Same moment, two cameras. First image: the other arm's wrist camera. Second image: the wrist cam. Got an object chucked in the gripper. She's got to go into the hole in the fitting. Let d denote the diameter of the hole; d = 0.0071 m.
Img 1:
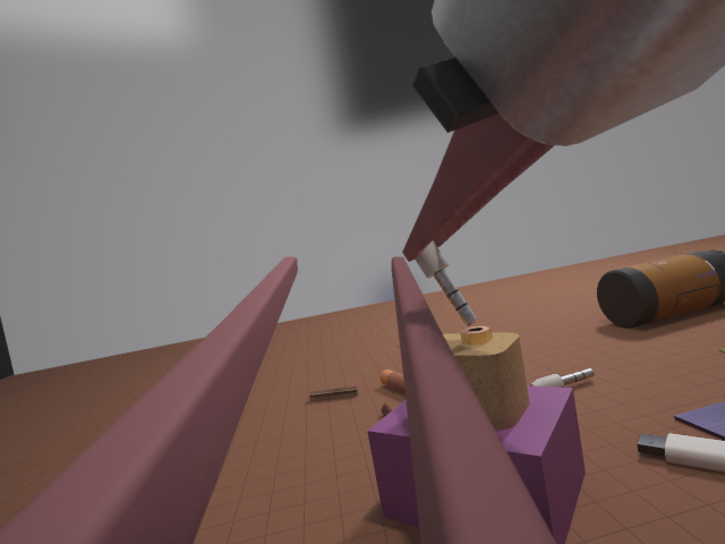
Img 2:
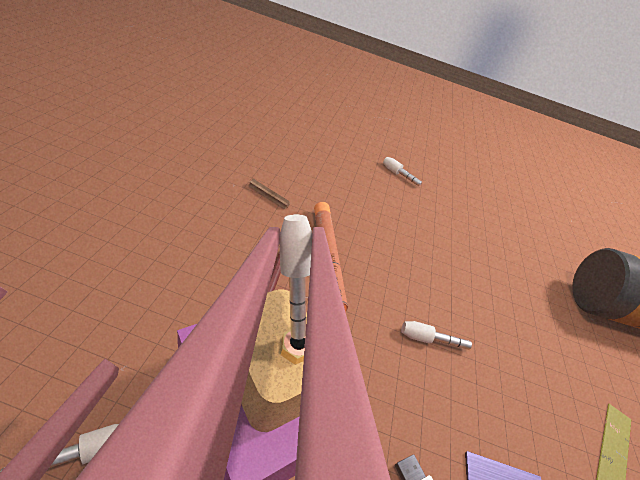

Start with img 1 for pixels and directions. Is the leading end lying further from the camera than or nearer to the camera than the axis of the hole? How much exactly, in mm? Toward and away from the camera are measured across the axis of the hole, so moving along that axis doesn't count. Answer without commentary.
Further, 0.4 mm

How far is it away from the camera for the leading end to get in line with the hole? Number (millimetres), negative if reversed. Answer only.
-0.4

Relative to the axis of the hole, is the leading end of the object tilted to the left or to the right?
Right

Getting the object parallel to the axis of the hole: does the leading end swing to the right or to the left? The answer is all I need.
Left

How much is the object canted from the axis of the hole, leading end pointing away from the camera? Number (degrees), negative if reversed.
-13
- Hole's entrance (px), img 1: (475,329)
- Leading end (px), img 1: (472,323)
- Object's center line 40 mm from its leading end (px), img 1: (426,254)
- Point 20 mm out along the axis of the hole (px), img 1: (468,288)
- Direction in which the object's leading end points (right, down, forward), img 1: [0.51, 0.83, -0.23]
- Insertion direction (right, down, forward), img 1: [0.18, 0.98, 0.06]
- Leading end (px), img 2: (298,336)
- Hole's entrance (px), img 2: (298,342)
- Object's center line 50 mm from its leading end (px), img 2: (295,221)
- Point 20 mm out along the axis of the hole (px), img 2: (308,315)
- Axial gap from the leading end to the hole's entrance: 2.9 mm
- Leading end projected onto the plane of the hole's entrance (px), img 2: (297,340)
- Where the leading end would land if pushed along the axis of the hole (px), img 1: (473,329)
